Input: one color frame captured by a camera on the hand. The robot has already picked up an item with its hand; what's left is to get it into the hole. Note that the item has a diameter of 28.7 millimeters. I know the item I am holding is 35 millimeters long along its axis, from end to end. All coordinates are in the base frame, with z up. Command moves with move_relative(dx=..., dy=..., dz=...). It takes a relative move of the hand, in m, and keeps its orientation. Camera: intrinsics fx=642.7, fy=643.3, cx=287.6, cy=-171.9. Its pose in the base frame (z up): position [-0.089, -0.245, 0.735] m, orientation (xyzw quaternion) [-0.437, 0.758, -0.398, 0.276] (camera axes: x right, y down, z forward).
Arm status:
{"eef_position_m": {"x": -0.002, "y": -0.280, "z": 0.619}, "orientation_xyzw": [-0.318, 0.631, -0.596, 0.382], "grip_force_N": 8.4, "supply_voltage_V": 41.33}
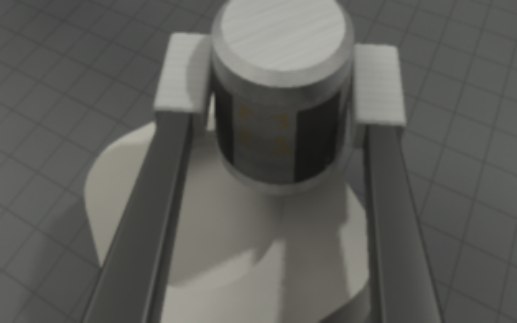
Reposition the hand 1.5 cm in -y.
move_relative(dx=0.000, dy=-0.015, dz=0.000)
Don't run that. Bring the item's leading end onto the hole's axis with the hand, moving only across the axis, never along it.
move_relative(dx=-0.004, dy=0.019, dz=0.000)
